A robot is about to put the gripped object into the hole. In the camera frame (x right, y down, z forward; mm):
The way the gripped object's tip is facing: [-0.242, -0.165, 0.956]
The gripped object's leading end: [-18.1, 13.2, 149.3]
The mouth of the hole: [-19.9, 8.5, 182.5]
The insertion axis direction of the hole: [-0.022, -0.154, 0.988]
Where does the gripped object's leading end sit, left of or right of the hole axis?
Right
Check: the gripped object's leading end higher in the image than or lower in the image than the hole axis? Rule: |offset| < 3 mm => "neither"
neither
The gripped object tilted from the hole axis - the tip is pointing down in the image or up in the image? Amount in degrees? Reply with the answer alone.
Up, 0.9°
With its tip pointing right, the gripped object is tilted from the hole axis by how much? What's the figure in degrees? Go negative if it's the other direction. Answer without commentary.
-12.7
